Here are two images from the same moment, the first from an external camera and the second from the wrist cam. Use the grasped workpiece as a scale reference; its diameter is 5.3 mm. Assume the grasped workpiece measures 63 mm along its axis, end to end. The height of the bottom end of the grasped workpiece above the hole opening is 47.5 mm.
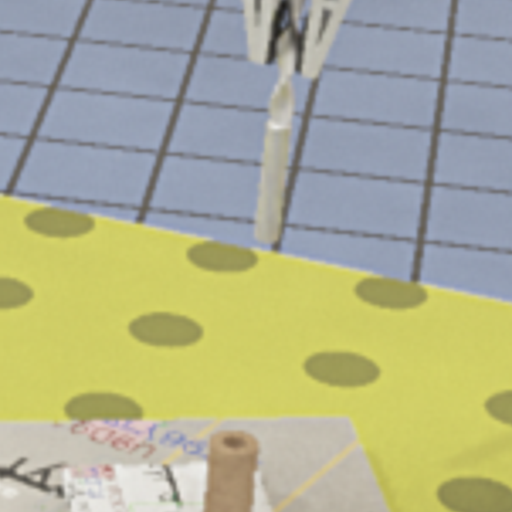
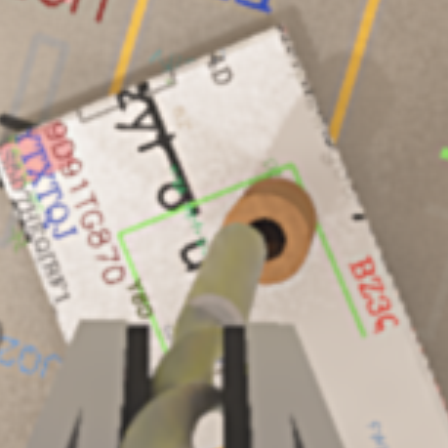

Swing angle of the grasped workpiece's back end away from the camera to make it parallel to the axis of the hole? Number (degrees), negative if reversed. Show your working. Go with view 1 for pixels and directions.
If it were straight, the grasped workpiece would be seen about 64° from end-on
It's seen about 61° from end-on
Its back end leans 64 - 61 = 3° nearer to the camera, so its leading end points further from the camera
Answer: +3

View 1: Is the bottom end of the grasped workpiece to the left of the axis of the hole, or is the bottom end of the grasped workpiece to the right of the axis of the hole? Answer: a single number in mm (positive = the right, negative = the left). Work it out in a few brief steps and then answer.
Leading end at (266, 238), hole at (234, 442)
Gap along the axis ≈ 47.5 mm
Pushed straight in, it lands at (247, 430)
Its miss has a component of 11.6 px to the right
Scale that way ≈ 4.52 px/mm
Offset = 11.6 / 4.52 = 2.6 mm
Answer: +2.6

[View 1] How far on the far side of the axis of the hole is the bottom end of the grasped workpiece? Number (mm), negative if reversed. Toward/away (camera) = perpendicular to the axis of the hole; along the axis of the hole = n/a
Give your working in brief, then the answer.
Leading end at (266, 238), hole at (234, 442)
Gap along the axis ≈ 47.5 mm
Pushed straight in, it lands at (247, 430)
Its miss has a component of 13.1 px further from the camera
Scale that way ≈ 2.22 px/mm
Offset = 13.1 / 2.22 = 5.9 mm
Answer: +5.9

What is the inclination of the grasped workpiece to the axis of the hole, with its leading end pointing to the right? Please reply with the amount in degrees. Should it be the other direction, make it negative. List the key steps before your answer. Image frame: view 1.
Leading end at (266, 238)
50 mm back along its center line: (290, 27)
If it were straight, that would be at (287, 21)
The difference has a component of 3.5 px to the right
At about 4.87 px/mm, that's 3.5 / 4.87 = 0.7 mm
Its back end leans asin(0.7 / 50) = 1° that way, so its leading end points to the left
Answer: -1
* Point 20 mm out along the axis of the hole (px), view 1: (242, 363)
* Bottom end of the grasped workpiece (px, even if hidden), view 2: (238, 249)
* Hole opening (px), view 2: (264, 239)
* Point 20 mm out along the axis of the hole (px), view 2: (249, 266)
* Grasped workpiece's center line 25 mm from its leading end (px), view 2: (213, 319)
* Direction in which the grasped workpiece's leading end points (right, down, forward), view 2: [0.16, 0.02, 0.99]
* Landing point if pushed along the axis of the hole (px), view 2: (276, 189)

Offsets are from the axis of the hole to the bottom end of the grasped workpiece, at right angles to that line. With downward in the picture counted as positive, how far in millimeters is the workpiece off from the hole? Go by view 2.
-6.2 mm

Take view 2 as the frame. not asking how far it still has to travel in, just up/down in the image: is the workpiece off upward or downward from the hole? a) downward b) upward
b
